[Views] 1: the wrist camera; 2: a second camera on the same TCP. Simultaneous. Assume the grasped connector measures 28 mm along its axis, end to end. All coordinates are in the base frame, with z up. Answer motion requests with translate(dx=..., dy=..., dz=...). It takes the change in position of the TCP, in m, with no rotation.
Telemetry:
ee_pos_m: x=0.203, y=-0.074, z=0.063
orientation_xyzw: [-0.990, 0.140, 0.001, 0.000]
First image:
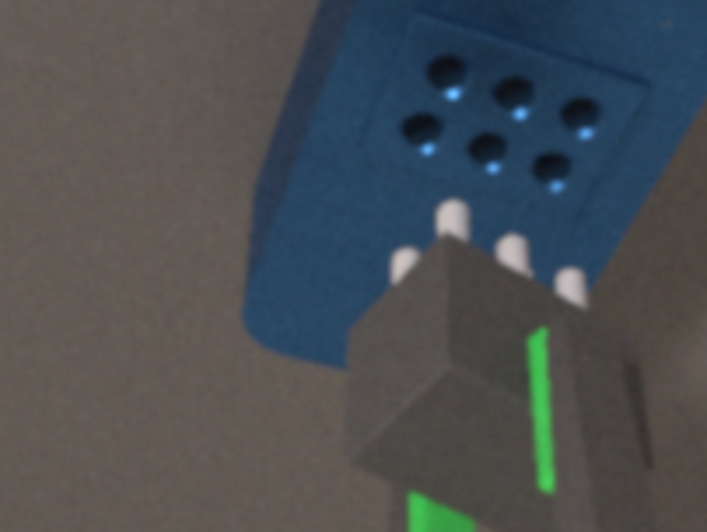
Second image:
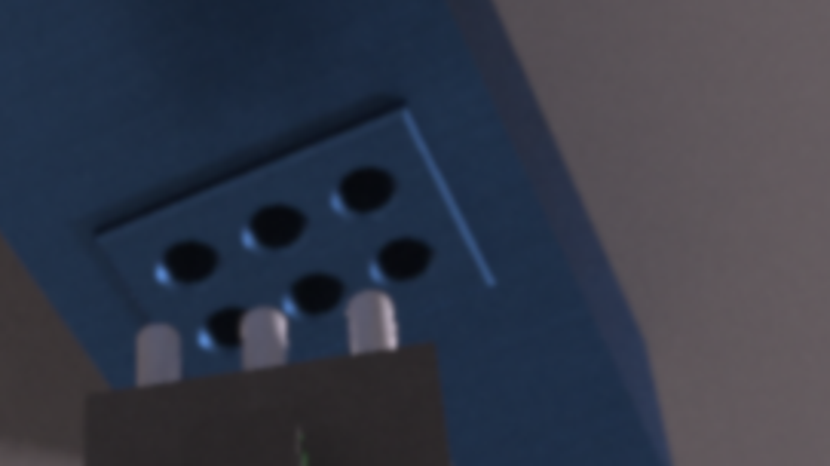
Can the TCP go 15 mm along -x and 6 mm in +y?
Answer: translate(dx=-0.015, dy=0.006, dz=0.000)
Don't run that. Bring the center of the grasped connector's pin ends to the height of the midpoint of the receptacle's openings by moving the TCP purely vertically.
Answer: translate(dx=0.000, dy=0.000, dz=-0.018)
